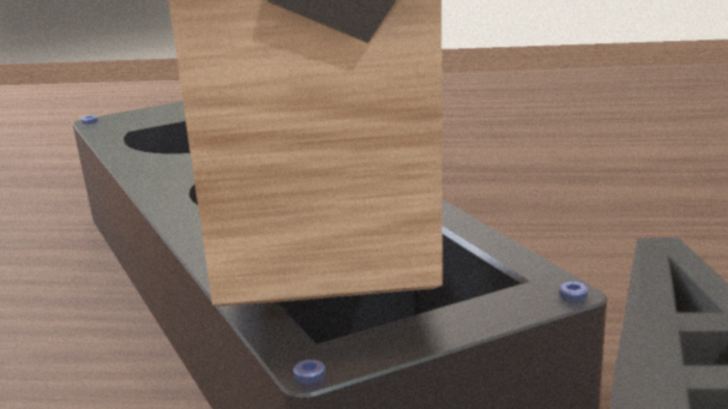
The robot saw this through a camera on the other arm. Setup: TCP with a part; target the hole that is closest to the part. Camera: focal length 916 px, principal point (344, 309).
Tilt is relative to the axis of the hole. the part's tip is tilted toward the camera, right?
no

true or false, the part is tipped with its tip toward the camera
false

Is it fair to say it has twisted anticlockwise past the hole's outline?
No

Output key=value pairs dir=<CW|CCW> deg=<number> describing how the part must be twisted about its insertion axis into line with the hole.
dir=CCW deg=21

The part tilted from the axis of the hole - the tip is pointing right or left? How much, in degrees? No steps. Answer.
1° left

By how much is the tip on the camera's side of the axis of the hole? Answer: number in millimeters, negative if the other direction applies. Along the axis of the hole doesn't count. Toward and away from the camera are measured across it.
5.4

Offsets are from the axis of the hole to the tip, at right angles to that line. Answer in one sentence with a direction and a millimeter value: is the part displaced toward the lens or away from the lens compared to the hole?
It is displaced 5.4 mm toward the lens.

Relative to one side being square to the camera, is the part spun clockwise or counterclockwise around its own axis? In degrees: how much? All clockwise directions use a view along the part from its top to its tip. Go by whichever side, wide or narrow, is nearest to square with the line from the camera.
1° counterclockwise
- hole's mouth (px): (372, 267)
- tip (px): (321, 250)
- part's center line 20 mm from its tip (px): (314, 150)
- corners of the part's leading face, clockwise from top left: (227, 219), (404, 204), (434, 288), (220, 306)
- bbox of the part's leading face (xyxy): [220, 204, 434, 306]
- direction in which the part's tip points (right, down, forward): [0.05, 0.87, 0.50]
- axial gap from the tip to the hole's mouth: 6.9 mm
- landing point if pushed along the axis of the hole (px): (324, 283)
